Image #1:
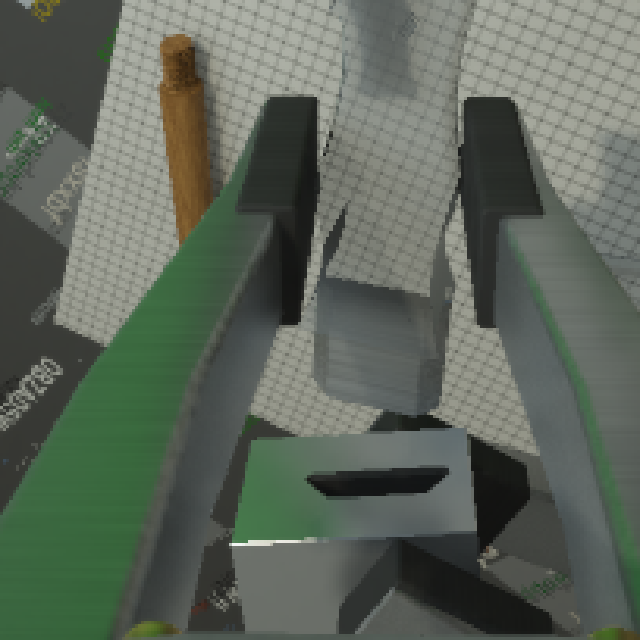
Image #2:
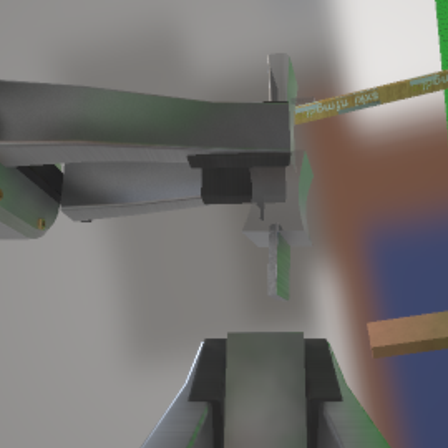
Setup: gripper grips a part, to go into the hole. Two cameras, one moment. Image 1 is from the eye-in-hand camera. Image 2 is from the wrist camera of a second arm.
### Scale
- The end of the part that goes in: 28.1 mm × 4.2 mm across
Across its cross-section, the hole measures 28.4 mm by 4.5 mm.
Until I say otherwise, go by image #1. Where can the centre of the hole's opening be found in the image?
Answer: (377, 482)
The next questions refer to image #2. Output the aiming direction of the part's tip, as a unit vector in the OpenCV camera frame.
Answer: [-0.03, 0.98, -0.20]
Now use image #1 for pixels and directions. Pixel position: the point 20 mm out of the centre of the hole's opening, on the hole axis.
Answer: (369, 405)
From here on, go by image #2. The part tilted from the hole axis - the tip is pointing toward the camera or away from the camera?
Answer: Away
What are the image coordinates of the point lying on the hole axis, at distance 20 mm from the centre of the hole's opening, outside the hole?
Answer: (264, 288)
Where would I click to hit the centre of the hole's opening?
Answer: (264, 340)
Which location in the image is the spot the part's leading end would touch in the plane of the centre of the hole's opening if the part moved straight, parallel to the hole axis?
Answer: (278, 340)
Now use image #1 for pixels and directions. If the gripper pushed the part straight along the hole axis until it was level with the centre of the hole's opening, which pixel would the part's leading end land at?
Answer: (378, 461)
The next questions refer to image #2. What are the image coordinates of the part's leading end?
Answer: (277, 298)
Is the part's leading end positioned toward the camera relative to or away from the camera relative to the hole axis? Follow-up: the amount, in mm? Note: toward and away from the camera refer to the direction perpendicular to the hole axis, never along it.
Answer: Toward, 0.1 mm
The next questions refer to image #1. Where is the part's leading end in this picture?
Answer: (372, 400)
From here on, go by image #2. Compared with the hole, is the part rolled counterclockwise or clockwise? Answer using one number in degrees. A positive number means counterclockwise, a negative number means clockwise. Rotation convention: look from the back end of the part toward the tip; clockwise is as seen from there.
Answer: -12
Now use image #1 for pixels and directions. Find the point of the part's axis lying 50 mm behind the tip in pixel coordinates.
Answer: (390, 187)
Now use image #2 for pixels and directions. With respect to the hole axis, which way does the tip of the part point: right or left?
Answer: Left
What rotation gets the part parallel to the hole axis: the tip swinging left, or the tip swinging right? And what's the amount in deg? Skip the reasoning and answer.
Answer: Right, 2°
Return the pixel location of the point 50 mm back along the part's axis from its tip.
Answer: (280, 174)
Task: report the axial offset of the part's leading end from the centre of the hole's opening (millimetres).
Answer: 16.2 mm
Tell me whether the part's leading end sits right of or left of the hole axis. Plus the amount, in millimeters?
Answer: Right, 5.3 mm
